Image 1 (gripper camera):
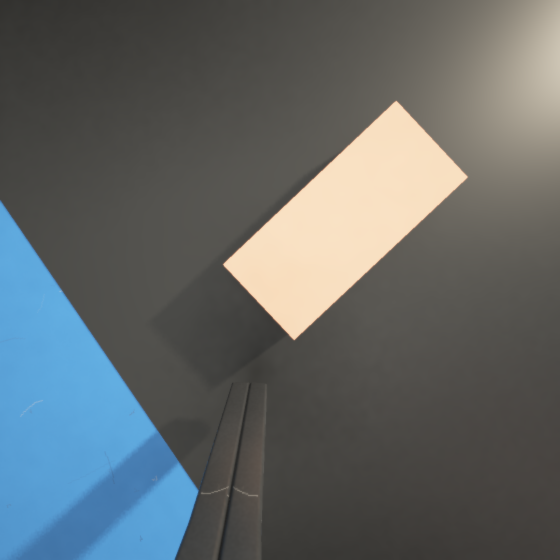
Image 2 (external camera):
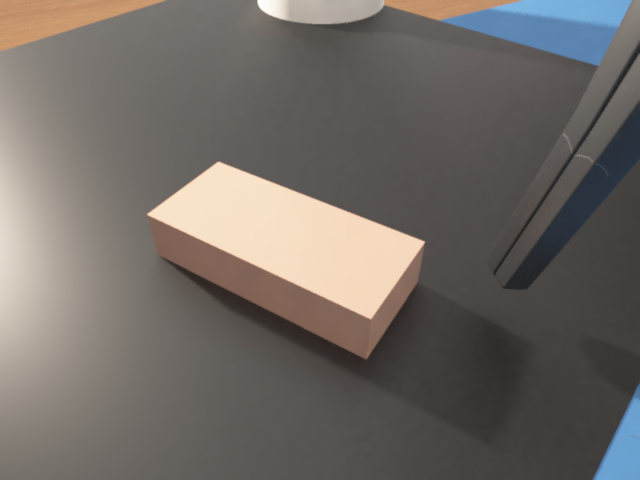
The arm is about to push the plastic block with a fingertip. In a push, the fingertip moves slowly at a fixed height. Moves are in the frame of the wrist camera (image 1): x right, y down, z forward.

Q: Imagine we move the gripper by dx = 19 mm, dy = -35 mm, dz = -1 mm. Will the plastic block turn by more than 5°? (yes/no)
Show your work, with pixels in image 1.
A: The push goes from [249, 390] to [301, 295].
In image 1, it goes mostly up.
The center of mass is at [340, 225].
The push's line passes through the center of mass.
Pushing up, through the center of mass, slides it with almost no turn.
Answer: no

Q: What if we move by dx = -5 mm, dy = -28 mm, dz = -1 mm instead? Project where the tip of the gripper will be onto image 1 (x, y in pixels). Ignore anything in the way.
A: [236, 314]
